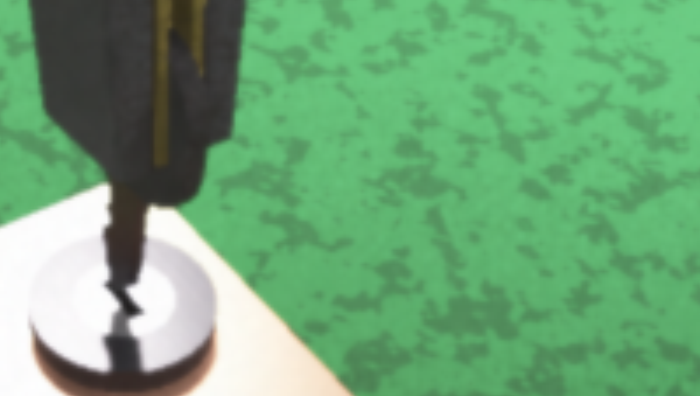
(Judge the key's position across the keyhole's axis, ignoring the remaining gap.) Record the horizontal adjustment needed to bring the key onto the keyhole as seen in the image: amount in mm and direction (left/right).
0.9 mm right
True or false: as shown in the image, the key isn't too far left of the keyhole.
False
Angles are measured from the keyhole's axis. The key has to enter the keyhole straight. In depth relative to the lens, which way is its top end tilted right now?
Toward the lens
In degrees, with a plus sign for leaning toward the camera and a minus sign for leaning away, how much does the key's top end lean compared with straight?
+3.4°
